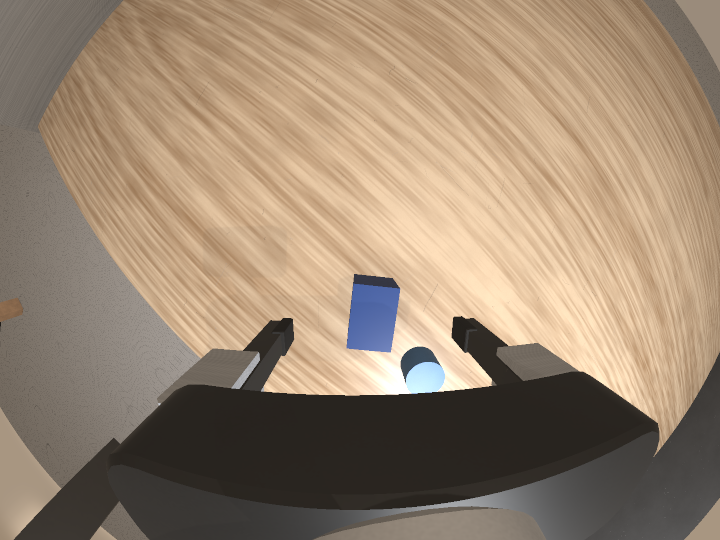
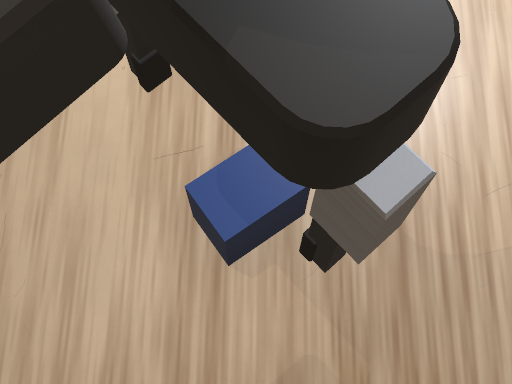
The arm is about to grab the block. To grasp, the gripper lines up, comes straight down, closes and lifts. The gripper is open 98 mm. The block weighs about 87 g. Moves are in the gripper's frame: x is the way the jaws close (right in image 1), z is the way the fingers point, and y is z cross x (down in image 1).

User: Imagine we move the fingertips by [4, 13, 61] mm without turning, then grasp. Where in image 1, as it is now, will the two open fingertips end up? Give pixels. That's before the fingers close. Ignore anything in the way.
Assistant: [314, 319] and [432, 318]

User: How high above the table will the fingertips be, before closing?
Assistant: 41 mm

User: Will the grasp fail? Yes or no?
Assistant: No

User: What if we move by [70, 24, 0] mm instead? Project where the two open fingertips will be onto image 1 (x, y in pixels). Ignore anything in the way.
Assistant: [406, 364] and [536, 352]

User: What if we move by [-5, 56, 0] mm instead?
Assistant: [292, 404] and [435, 403]
